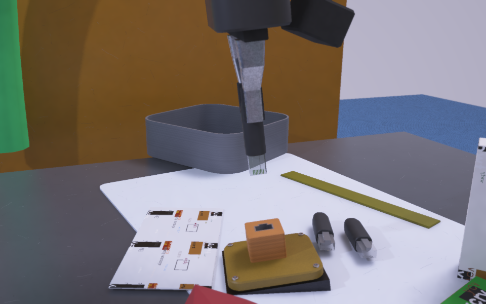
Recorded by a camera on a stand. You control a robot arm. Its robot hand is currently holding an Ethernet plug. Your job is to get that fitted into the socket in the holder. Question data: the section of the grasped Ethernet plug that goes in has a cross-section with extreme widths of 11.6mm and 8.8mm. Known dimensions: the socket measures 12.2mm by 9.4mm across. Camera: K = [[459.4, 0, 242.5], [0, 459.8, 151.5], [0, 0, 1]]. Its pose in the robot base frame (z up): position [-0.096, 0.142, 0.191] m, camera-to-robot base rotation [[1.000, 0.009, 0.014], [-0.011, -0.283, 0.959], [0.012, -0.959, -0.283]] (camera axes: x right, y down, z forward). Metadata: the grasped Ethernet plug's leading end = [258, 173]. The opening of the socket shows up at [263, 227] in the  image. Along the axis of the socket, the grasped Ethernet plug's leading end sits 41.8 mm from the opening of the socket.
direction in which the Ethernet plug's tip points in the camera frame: [0.11, 0.95, 0.29]
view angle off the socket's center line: 63°
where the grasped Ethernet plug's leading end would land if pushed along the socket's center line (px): [263, 227]
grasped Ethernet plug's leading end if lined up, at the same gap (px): [258, 173]
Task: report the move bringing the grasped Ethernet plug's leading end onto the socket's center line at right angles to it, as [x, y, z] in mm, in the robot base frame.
[0.0, -0.1, 0.0]
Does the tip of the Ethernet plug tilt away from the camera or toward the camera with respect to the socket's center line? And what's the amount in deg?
0°
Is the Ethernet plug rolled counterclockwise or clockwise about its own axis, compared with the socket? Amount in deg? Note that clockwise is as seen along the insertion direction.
Unclear from this view: probably between 4° clockwise and 25° counterclockwise. I'd look again from closer, or from another side.
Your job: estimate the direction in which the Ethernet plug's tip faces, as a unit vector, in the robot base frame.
[0.13, 0.01, -0.99]
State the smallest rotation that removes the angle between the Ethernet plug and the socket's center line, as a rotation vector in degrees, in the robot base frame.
[0, 0, 0]
